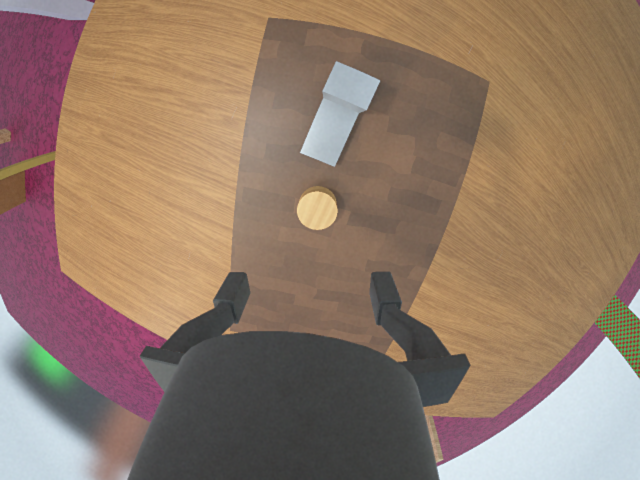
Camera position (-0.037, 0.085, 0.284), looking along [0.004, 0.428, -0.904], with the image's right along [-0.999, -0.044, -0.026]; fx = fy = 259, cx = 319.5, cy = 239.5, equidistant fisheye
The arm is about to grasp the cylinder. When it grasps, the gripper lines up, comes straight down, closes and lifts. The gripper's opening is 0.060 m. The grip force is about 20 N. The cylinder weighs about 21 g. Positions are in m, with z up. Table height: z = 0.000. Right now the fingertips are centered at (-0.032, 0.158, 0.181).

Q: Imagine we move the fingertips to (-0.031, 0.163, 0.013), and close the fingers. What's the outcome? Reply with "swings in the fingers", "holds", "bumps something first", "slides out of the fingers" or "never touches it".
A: holds

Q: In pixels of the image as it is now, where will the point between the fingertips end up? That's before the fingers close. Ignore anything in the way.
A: (317, 197)

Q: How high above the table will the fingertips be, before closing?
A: 0.013 m

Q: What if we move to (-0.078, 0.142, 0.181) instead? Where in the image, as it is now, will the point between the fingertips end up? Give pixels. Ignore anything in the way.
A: (406, 260)

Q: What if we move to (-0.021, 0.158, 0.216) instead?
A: (272, 335)

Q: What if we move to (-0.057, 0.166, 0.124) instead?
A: (350, 248)

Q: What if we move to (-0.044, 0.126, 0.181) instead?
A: (337, 223)

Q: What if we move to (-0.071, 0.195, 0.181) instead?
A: (375, 338)

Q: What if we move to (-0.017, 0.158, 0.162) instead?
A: (283, 262)

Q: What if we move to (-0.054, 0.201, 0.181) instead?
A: (344, 344)

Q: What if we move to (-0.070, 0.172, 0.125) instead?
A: (366, 257)
